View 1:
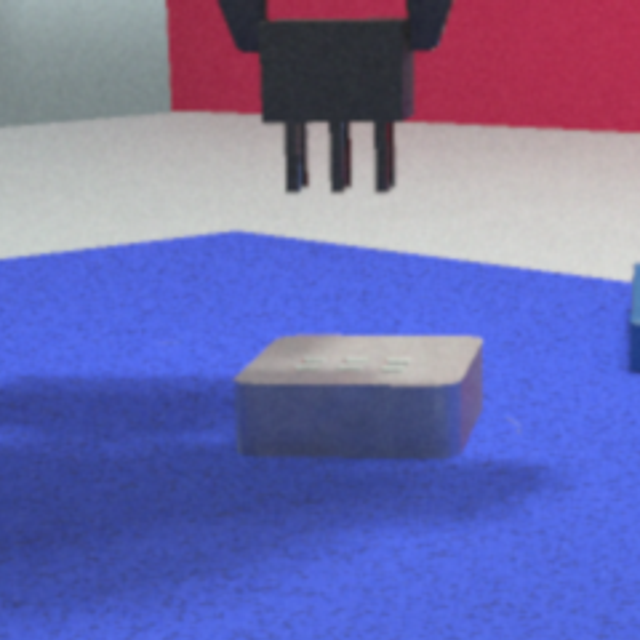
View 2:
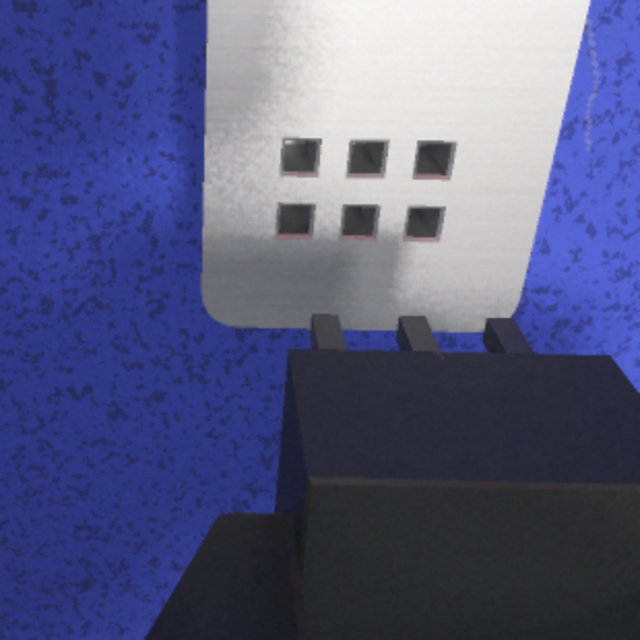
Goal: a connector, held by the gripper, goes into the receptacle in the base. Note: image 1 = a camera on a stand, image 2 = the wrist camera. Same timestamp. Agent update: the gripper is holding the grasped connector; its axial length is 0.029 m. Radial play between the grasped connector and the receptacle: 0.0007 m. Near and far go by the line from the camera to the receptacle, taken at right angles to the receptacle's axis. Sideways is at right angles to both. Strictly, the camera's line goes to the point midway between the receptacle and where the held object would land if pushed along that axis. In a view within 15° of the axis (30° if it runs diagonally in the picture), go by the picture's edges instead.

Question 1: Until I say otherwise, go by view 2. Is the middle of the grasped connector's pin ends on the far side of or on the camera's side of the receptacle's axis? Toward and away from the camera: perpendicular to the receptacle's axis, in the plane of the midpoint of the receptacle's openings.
far side
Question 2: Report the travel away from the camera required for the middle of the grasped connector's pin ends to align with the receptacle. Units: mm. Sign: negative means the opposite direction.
-4.8
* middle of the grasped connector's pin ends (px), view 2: (404, 365)
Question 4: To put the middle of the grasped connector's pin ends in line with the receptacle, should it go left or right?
right
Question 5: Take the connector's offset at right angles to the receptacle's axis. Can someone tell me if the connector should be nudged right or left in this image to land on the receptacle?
It should be nudged right.
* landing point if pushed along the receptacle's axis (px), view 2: (356, 233)
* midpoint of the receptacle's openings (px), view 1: (351, 364)
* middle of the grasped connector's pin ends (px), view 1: (341, 189)
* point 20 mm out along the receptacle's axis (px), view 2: (391, 257)
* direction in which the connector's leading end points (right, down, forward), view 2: [0.01, -0.54, 0.84]
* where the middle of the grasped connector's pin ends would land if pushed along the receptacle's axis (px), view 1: (346, 370)
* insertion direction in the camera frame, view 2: [0.01, -0.54, 0.84]
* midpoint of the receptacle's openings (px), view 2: (363, 191)
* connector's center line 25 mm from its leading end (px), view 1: (337, 45)
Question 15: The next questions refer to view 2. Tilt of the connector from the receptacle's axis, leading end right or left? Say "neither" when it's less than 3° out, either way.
neither
